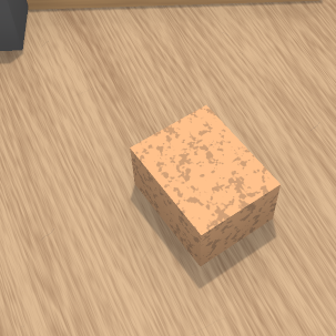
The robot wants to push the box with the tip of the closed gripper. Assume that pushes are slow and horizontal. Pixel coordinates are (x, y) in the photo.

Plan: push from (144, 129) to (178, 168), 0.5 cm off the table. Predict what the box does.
It slides along with almost no turn.
